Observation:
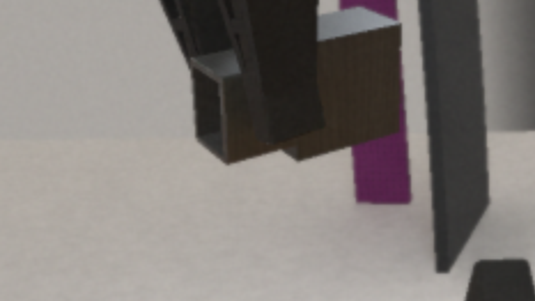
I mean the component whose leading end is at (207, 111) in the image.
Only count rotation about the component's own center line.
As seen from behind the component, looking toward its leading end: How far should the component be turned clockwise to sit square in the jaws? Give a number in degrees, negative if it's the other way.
14

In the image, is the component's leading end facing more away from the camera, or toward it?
toward

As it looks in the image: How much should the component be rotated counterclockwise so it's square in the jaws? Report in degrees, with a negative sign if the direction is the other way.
14

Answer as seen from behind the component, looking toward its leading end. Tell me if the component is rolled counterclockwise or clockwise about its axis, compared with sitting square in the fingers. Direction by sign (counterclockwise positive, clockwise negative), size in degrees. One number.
14
